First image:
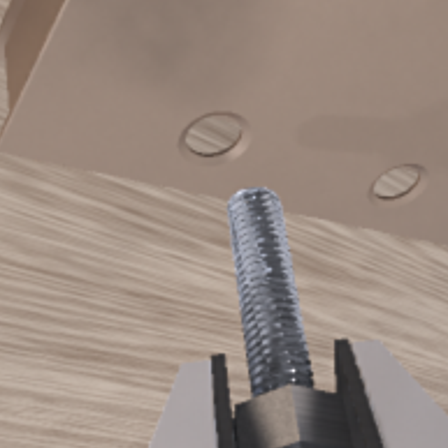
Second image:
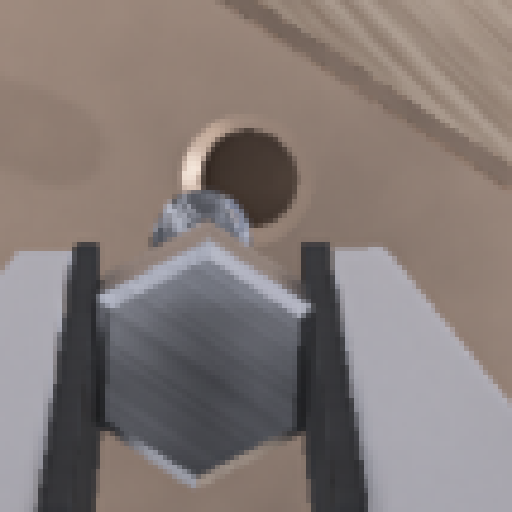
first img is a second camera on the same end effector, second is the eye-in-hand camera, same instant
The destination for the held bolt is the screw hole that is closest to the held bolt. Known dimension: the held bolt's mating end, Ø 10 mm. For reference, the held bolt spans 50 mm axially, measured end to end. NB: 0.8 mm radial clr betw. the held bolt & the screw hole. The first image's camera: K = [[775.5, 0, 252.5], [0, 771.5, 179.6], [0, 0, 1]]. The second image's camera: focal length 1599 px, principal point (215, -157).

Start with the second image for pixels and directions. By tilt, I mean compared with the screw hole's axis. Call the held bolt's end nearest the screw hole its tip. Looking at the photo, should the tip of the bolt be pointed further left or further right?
It should be pointed further right.

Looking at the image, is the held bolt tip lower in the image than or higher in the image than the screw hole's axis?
lower

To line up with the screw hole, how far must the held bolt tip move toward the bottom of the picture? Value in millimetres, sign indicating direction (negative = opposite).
-3

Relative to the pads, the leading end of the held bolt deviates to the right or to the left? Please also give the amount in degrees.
0 degrees

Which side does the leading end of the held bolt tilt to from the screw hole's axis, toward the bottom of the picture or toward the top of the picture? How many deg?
up, 1 degree
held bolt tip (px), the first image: (253, 203)
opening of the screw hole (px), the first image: (215, 139)
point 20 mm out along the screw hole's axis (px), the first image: (238, 214)
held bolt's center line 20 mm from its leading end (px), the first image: (267, 294)
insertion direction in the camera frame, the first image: [-0.25, -0.72, 0.65]
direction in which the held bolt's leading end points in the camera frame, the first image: [-0.12, -0.73, 0.67]
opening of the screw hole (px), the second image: (247, 179)
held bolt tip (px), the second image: (201, 235)
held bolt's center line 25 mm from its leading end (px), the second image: (201, 289)
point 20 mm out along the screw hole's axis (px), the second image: (227, 205)
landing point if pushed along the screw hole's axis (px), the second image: (224, 204)
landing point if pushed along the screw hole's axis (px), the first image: (227, 126)

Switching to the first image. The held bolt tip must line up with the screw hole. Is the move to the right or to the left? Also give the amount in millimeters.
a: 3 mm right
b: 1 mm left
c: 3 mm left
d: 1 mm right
c

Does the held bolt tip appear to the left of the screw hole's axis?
no

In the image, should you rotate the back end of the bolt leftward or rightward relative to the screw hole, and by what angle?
Rightward, 7°

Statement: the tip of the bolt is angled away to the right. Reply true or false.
true
